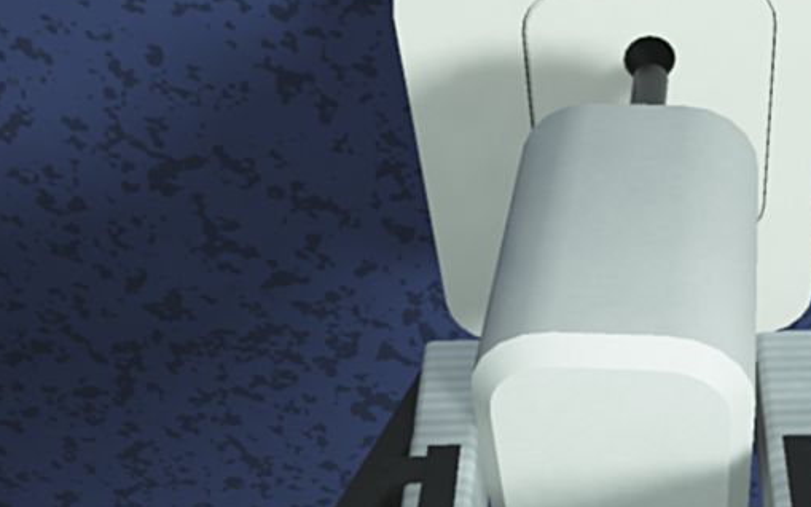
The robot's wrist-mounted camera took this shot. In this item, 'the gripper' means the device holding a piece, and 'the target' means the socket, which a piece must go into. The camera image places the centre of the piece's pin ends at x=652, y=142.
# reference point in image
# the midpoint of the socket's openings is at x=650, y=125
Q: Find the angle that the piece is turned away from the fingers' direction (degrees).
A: 5°
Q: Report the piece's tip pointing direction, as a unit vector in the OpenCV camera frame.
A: [0.08, -0.74, 0.66]
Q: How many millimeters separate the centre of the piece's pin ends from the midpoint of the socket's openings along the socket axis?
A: 2 mm
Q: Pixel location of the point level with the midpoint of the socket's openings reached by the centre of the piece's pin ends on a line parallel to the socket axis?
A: x=652, y=133
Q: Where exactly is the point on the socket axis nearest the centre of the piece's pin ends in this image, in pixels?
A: x=651, y=134
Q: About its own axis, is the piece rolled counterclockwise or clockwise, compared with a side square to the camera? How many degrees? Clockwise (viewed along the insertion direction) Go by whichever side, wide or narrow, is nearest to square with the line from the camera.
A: Counterclockwise, 6°
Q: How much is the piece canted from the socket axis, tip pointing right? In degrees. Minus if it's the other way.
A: 5
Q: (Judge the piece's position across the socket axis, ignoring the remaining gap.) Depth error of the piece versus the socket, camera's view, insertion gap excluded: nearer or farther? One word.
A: farther
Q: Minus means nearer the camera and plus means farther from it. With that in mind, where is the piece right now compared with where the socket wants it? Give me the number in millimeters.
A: +1 mm
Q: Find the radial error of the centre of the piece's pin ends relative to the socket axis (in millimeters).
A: 1 mm
